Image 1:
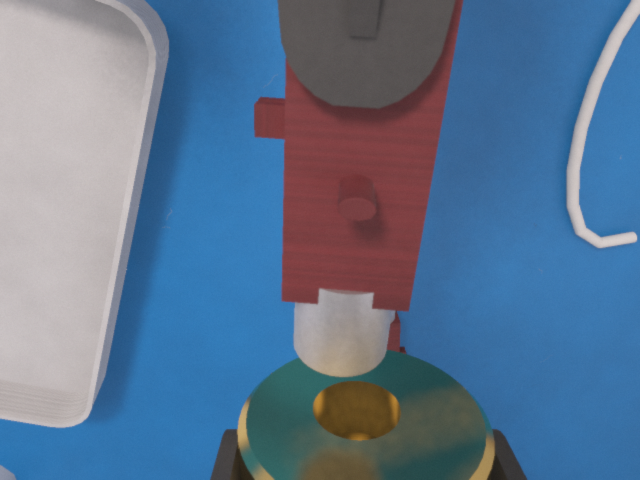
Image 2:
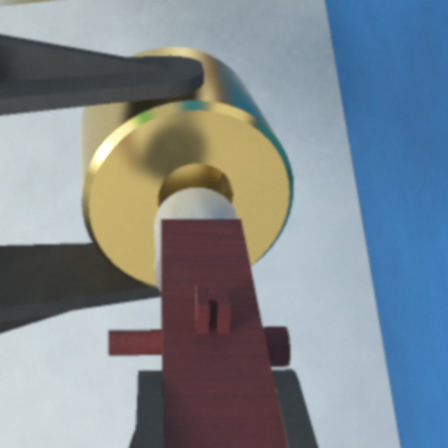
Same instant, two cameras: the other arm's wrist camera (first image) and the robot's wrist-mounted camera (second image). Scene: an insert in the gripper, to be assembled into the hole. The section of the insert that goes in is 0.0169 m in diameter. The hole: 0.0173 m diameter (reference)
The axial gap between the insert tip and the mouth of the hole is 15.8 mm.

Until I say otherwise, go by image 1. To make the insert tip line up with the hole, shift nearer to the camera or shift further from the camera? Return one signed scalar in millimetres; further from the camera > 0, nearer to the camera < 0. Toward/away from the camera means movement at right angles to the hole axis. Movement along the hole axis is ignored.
+2.5
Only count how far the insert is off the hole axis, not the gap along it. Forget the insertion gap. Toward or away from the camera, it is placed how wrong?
Too much toward the camera
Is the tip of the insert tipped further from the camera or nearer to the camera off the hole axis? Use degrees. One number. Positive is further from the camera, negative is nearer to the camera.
+6
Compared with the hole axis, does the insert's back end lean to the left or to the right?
right
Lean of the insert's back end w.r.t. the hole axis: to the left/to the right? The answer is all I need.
right
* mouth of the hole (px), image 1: (356,408)
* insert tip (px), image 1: (339,346)
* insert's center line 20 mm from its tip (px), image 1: (348,249)
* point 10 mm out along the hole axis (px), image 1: (358,365)
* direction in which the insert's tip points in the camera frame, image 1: [-0.06, 0.89, 0.46]
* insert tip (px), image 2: (195,221)
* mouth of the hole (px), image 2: (195,198)
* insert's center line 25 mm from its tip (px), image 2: (203,304)
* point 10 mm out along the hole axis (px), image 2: (202,220)
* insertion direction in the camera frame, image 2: [-0.11, -0.36, 0.92]
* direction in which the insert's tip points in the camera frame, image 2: [-0.01, -0.42, 0.91]
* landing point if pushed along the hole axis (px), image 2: (184,184)
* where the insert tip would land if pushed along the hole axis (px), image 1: (338,416)
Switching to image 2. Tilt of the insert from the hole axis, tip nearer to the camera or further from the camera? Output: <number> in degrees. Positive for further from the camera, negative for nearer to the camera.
-2
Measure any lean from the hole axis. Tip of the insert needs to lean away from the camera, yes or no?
Yes
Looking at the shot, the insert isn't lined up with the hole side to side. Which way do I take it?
Right
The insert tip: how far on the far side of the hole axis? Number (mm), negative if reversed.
-4.1
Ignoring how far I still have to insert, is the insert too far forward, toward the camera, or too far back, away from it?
It's too far forward.
